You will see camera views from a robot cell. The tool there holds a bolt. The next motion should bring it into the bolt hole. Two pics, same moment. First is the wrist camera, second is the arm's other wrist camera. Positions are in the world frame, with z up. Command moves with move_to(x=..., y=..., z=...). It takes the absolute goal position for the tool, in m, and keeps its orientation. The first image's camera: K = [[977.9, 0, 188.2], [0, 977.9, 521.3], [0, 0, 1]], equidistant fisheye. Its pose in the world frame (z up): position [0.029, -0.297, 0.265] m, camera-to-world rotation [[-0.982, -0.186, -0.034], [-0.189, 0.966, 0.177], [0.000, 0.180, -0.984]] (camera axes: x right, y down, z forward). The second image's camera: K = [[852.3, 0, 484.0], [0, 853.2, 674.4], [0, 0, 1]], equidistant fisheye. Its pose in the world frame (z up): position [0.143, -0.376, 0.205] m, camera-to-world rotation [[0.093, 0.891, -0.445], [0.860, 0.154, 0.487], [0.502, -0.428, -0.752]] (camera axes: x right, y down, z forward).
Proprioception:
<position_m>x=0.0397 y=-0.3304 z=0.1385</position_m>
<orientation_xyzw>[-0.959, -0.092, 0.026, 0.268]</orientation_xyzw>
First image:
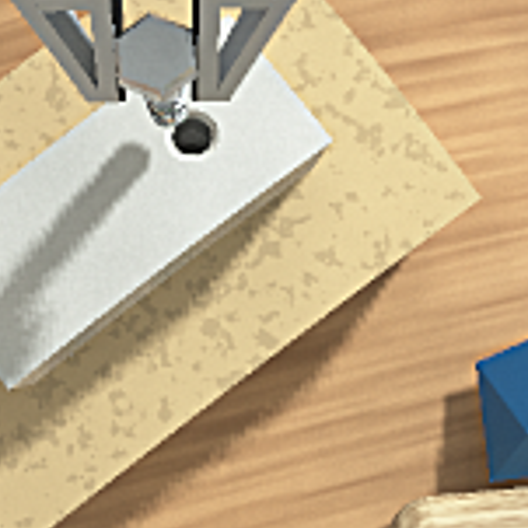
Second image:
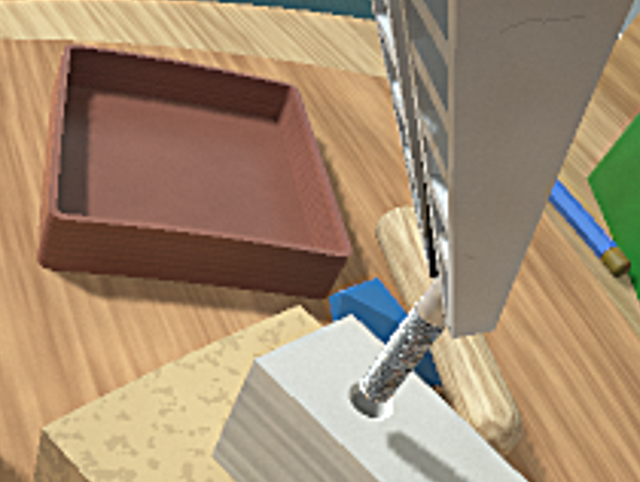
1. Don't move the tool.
move_to(x=0.0397, y=-0.3304, z=0.1385)
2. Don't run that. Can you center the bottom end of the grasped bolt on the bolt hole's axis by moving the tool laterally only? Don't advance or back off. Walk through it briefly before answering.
Now at x=0.0397 y=-0.3304 z=0.1385
Move by x=-0.0041 y=0.0021 z=0.0000
x: 0.0397 - 0.0041 = 0.0356
y: -0.3304 + 0.0021 = -0.3283
z: 0.1385 + 0.0000 = 0.1385
So: move_to(x=0.0356, y=-0.3283, z=0.1385)
